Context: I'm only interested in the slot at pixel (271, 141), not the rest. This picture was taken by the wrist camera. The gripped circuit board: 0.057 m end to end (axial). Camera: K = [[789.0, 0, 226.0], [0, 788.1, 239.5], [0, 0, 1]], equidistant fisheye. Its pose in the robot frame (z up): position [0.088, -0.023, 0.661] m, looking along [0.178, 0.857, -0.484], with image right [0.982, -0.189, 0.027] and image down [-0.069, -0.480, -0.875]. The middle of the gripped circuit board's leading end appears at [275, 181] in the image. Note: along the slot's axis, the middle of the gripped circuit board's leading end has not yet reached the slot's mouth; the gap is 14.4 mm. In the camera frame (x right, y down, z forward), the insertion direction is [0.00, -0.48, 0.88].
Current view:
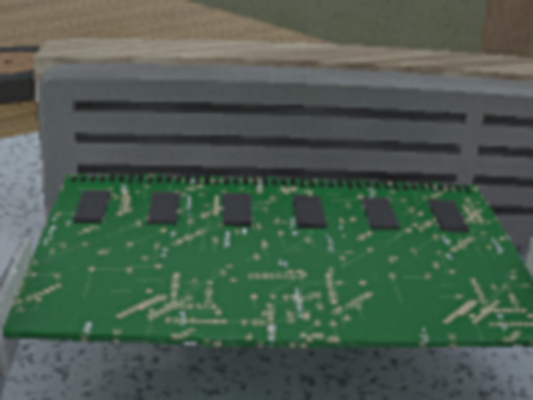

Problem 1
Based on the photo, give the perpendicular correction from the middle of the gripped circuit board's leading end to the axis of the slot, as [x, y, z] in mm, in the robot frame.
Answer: [-0.2, 0.0, 3.3]

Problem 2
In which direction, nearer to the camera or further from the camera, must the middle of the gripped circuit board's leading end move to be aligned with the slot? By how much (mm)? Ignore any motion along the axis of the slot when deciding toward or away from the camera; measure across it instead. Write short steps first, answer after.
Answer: Leading end at [275, 181], slot at [271, 141]
Gap along the axis ≈ 14.4 mm
Pushed straight in, it lands at [271, 155]
Its miss has a component of 13.4 px further from the camera
Scale that way ≈ 4.05 px/mm
Offset = 13.4 / 4.05 = 3.3 mm
Answer: Nearer, 3.3 mm

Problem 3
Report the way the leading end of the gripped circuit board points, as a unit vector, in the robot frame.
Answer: [0.19, 0.98, 0.00]

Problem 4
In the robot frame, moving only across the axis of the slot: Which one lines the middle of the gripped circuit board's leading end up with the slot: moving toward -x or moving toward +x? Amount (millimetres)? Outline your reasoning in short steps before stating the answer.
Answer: Move to the right ≈ 0.4 mm, along [0.97, -0.19, 0.17]
Move further from the camera ≈ -3.3 mm, along [0.17, -0.03, -0.98]
x: 0.4 × 0.97 + -3.3 × 0.17 = -0.2 mm
Answer: -x, 0.2 mm

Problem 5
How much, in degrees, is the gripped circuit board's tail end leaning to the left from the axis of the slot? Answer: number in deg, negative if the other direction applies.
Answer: 0

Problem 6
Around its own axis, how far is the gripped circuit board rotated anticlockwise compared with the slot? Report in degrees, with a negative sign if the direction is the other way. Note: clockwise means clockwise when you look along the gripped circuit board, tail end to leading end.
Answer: 0
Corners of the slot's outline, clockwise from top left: [80, 133], [456, 144], [455, 154], [80, 143]
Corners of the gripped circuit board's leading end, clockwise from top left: [77, 174], [466, 184], [465, 191], [77, 180]
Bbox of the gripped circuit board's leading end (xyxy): [77, 174, 466, 191]
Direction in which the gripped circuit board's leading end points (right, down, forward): [0.00, -0.49, 0.87]
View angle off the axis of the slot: 22°
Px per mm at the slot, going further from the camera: 4.1
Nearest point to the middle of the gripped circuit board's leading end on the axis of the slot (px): [274, 167]
